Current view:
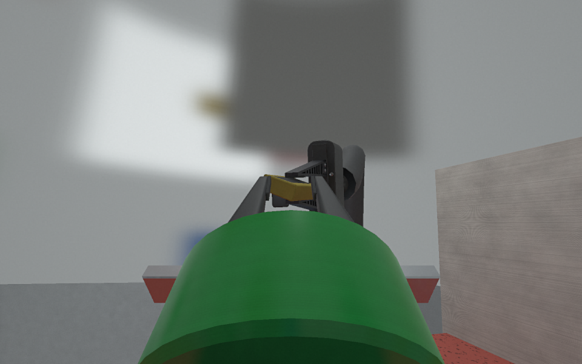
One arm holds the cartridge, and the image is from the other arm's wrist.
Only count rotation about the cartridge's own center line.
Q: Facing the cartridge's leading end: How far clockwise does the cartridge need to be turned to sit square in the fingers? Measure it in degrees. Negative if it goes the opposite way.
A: -18.9
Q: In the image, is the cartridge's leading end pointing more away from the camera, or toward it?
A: Toward
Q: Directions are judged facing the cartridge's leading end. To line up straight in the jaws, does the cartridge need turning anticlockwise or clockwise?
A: Anticlockwise
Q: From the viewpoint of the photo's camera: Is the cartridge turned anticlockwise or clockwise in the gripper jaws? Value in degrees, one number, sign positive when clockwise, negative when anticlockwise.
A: 18.9
